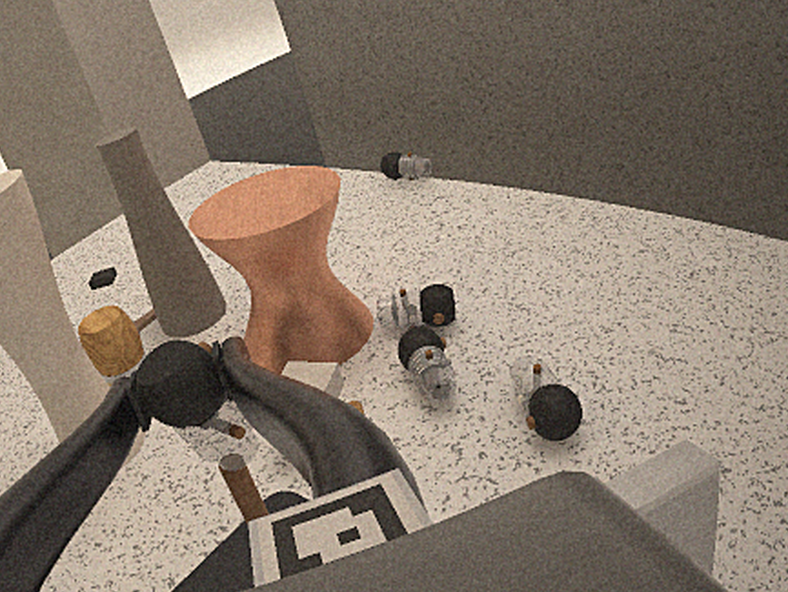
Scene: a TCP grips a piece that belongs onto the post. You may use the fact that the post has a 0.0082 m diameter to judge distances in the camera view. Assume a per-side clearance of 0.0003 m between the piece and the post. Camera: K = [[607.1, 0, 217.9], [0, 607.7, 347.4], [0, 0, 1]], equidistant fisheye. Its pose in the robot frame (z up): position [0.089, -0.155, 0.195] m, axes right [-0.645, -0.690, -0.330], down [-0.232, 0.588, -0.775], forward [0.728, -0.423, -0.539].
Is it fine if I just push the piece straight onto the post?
Not yet. Swing the piece's tail end 12° right, pivoting on its leading end. Shift the piece 3.7 mm left and 3.1 mm to the far side. Then slide it straight on.
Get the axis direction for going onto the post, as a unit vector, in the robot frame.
[0.00, 0.00, -1.00]
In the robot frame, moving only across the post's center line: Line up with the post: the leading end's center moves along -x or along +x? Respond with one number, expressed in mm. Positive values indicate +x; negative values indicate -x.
4.4
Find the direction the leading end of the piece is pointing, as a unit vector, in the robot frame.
[-0.09, -0.19, -0.98]
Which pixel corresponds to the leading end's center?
(239, 452)
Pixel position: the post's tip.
(230, 461)
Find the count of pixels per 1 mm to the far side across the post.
2.2
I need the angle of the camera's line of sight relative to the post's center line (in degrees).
47
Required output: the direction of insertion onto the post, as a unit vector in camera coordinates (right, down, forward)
[0.33, 0.78, 0.54]
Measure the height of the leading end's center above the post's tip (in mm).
4.9
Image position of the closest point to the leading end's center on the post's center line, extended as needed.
(224, 451)
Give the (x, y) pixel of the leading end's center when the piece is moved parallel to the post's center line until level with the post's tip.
(244, 462)
